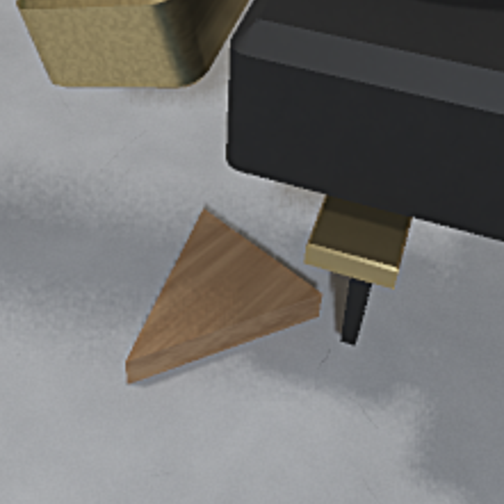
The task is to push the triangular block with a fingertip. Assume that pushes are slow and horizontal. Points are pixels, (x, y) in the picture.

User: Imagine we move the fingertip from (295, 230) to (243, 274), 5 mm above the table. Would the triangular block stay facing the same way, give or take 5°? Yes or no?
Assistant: Yes
